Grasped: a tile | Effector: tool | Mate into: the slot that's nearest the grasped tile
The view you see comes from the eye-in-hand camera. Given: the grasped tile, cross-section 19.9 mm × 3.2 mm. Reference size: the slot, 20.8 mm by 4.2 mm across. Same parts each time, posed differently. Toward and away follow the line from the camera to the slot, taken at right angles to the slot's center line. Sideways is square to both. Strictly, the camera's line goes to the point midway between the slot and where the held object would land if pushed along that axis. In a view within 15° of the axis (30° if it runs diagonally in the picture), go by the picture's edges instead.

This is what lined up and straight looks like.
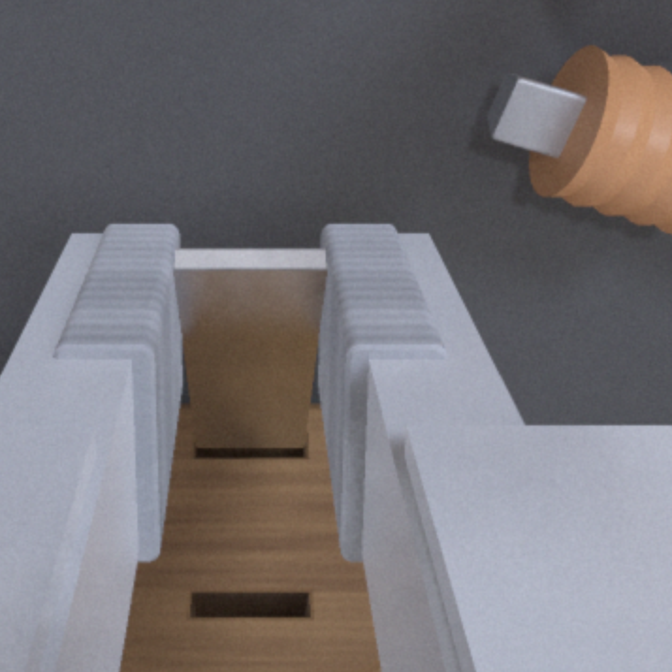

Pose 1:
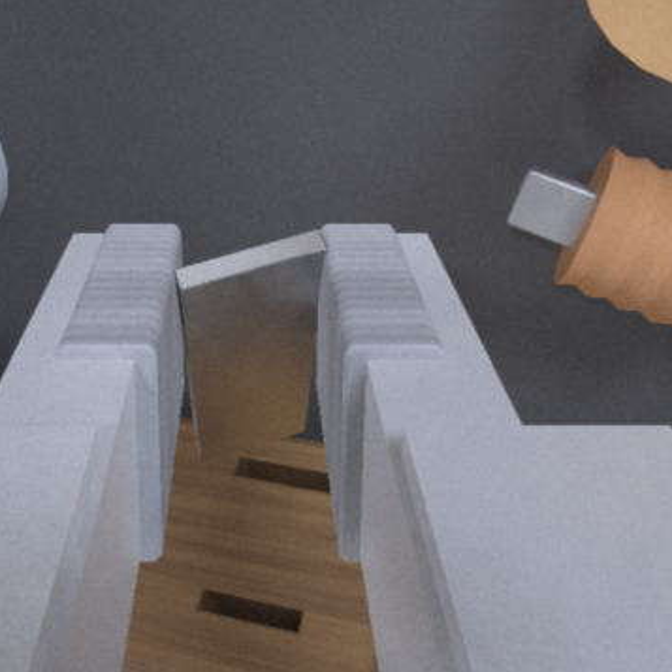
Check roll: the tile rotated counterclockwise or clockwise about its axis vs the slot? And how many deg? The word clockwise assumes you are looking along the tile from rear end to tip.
Counterclockwise, 33 deg

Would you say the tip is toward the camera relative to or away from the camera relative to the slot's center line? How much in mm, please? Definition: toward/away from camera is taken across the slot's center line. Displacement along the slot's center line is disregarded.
Toward, 4 mm
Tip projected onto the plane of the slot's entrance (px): (277, 498)
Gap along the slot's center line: 30 mm

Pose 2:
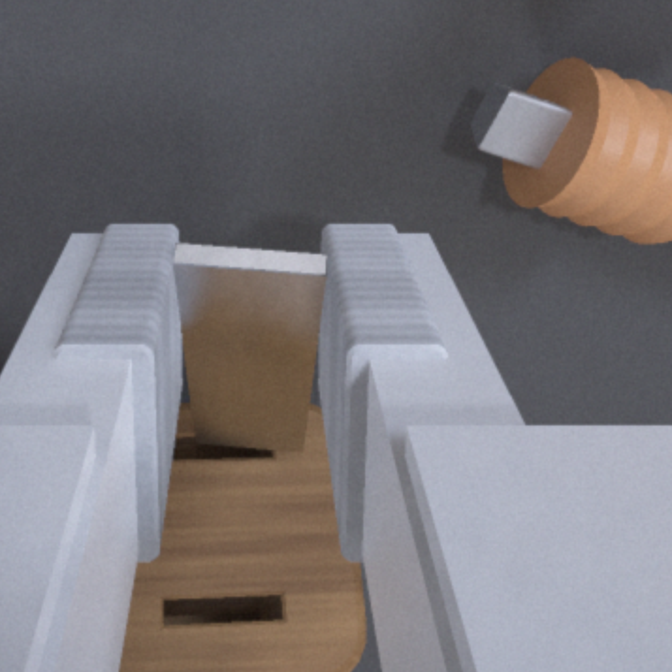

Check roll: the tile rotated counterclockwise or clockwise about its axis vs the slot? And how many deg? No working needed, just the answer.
Clockwise, 9 deg

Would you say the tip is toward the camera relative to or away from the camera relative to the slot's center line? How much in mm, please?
Away, 4 mm
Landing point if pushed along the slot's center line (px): (249, 441)
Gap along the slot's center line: 2 mm
